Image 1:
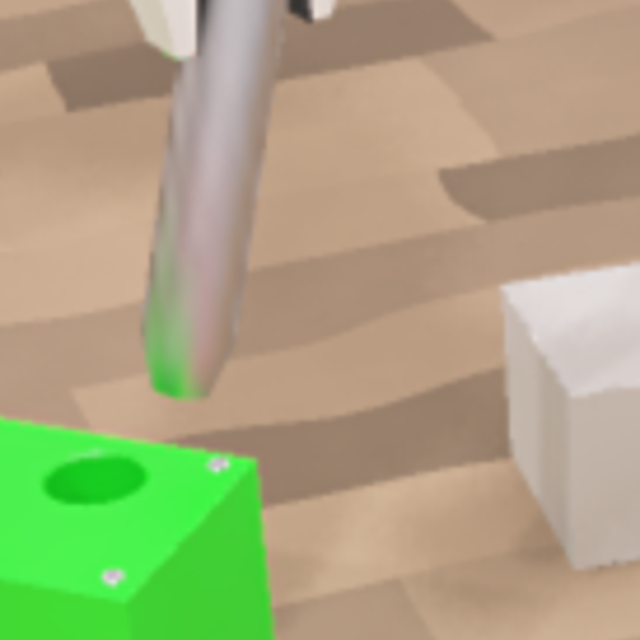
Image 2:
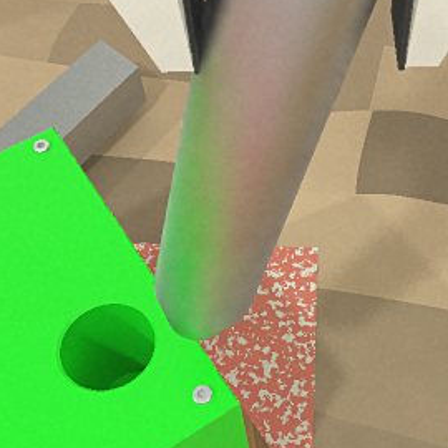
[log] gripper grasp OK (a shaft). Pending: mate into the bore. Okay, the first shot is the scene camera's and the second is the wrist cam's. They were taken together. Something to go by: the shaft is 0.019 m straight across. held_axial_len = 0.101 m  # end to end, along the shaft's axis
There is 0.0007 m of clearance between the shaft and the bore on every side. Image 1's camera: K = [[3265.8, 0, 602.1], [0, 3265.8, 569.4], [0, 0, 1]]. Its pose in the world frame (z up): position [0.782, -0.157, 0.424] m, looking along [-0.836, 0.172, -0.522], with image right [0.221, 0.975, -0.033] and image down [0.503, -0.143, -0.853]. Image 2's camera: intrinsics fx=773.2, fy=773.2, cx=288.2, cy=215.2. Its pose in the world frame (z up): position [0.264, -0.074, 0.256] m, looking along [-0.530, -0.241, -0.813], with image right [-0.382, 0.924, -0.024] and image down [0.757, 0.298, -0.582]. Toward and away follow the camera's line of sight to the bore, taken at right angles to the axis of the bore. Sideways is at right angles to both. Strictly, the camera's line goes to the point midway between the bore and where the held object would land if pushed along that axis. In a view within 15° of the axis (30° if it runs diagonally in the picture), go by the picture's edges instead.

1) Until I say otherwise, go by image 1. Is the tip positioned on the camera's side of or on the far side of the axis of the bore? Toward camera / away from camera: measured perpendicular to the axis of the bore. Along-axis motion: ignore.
Far side
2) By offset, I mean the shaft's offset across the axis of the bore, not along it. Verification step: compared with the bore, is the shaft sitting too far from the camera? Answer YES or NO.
YES
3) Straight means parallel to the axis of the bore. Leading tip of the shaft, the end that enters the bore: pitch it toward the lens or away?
Away
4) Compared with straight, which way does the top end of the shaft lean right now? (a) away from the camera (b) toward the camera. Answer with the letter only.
a
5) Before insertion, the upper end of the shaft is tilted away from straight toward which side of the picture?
Right
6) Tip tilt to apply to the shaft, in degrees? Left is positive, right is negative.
-14°
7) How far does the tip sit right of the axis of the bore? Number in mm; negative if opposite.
18.7
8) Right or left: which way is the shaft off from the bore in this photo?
It's off to the right.
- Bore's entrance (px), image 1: (95, 477)
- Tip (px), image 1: (180, 388)
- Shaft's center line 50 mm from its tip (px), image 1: (215, 148)
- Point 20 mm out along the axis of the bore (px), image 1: (83, 388)
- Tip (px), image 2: (196, 312)
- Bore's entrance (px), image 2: (107, 344)
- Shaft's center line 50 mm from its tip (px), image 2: (241, 160)
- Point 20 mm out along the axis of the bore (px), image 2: (84, 297)
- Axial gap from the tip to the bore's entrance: 13.0 mm
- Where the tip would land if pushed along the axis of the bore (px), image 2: (204, 342)
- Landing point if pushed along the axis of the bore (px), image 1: (187, 445)
